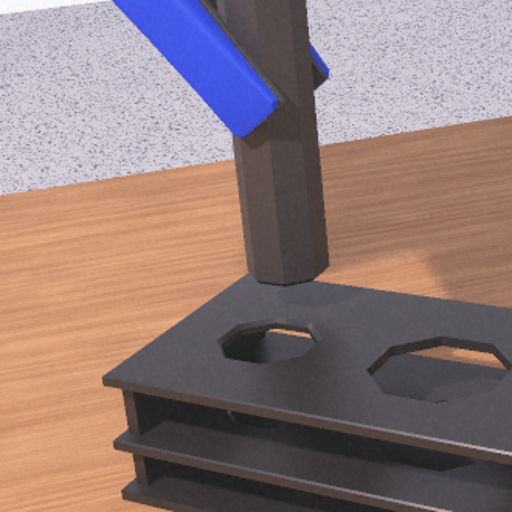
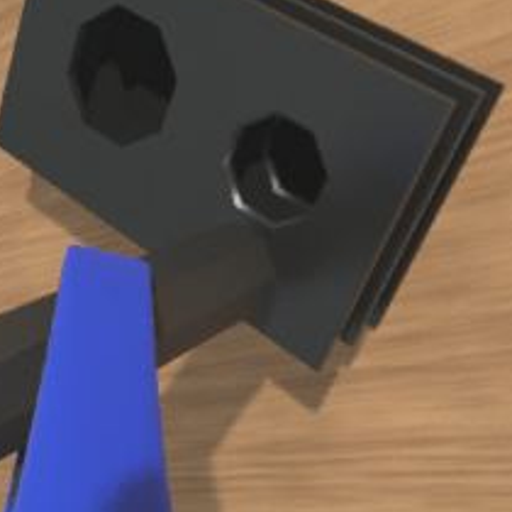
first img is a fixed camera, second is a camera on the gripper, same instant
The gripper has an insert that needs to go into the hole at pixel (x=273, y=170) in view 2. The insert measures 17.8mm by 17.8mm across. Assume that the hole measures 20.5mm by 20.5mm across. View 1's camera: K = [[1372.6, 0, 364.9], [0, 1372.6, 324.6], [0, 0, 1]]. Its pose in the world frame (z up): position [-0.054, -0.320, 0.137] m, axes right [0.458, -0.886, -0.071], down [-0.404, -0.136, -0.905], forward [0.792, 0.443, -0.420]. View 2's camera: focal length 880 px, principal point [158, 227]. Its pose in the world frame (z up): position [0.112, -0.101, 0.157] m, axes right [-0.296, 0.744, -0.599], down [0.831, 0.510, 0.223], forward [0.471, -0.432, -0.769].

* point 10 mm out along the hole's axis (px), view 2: [247, 179]
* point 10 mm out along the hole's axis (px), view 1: [264, 299]
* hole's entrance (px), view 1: [268, 339]
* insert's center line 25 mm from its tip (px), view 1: [278, 170]
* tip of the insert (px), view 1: [289, 272]
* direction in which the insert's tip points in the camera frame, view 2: [0.60, -0.22, 0.77]
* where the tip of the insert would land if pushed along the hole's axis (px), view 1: [292, 305]
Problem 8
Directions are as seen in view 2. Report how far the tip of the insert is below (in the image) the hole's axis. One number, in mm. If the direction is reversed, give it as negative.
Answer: 14.8
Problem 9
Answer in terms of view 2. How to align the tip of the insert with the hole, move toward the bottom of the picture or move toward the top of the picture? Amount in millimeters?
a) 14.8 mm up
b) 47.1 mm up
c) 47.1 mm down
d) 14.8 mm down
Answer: a
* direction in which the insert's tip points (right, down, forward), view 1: [0.07, 0.90, 0.42]
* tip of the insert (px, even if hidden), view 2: [237, 267]
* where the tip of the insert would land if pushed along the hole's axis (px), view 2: [258, 256]
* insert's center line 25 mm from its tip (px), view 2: [161, 303]
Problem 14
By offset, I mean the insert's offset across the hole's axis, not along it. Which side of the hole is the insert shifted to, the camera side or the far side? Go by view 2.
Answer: The far side, 11.1 mm.
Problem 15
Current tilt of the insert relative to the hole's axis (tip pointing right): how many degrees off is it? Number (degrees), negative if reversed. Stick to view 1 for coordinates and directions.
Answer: 0
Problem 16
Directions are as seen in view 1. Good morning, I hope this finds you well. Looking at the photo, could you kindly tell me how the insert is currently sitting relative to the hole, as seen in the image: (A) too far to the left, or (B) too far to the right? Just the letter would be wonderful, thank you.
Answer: B
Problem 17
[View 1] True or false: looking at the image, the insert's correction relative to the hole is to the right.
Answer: False
